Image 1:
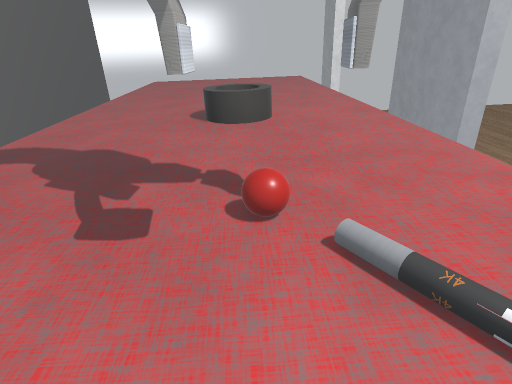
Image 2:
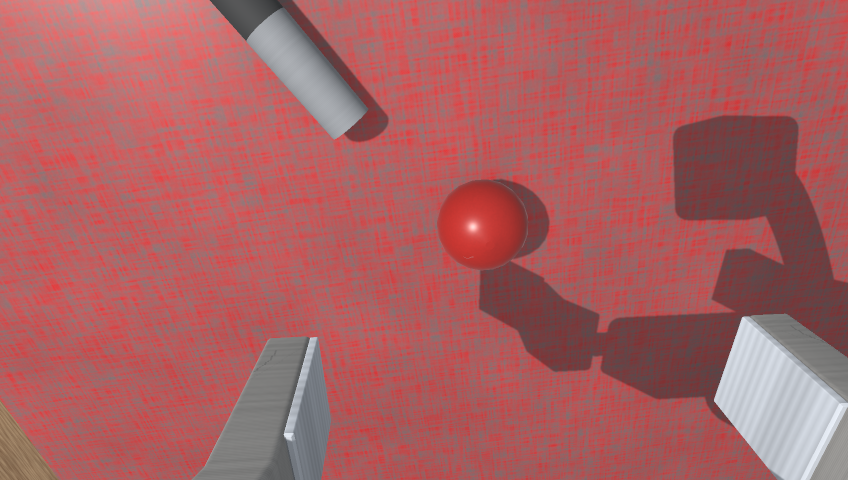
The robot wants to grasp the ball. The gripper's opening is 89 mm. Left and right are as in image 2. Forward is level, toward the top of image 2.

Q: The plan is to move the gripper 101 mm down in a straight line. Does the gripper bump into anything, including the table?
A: Yes
